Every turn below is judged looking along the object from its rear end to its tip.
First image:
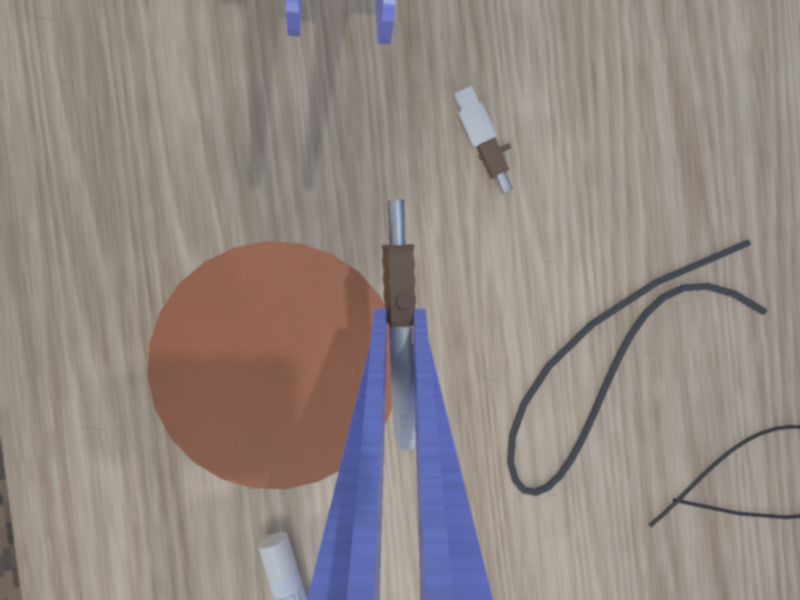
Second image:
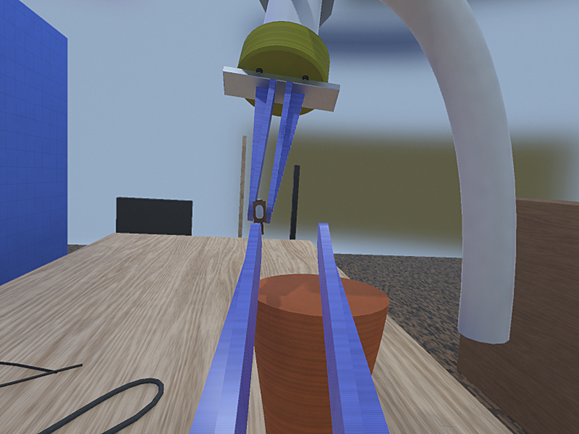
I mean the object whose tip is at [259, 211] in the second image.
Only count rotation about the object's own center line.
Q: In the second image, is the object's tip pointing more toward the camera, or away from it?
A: Toward

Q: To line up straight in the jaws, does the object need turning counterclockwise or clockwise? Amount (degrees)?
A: 11.0 deg counterclockwise

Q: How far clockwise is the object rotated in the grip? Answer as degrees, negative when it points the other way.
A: 11.0
